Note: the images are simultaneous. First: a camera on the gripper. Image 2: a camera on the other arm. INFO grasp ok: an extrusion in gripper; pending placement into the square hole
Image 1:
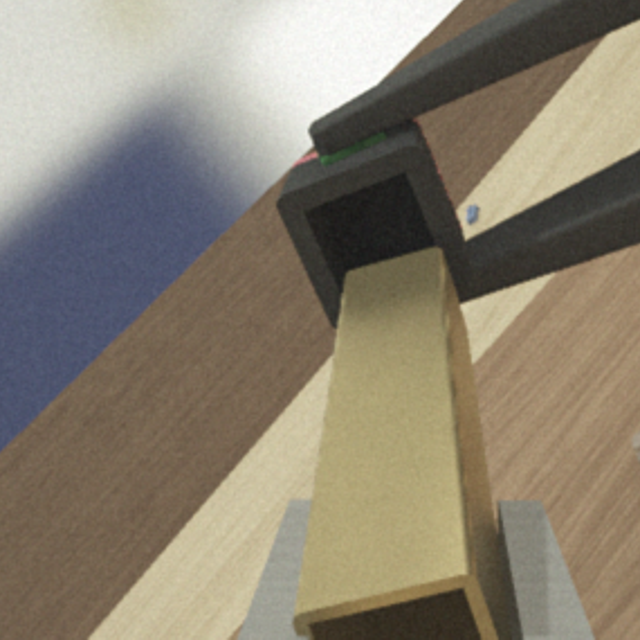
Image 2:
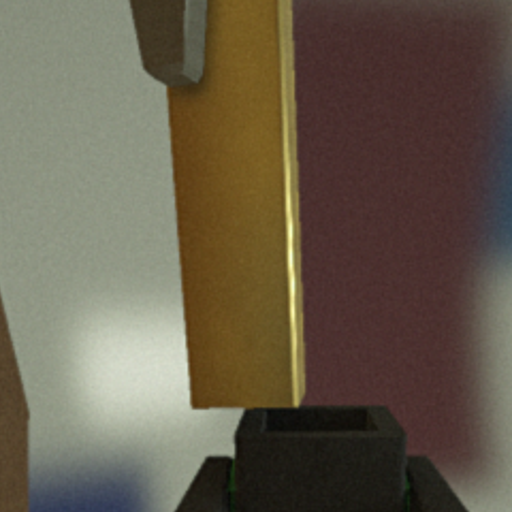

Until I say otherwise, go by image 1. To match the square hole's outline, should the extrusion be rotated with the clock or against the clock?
against
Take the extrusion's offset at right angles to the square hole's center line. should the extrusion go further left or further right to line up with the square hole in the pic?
further left
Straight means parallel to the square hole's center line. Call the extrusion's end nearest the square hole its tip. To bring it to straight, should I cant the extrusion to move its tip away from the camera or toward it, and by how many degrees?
Tip away from the camera, 2°
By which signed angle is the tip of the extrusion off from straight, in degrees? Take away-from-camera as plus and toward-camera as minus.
-2°
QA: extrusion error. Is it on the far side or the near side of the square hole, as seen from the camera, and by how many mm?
Far side, 11.5 mm
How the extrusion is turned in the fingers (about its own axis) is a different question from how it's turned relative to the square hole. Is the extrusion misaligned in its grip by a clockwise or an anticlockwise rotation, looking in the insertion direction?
Anticlockwise
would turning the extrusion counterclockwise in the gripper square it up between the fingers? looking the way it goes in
no
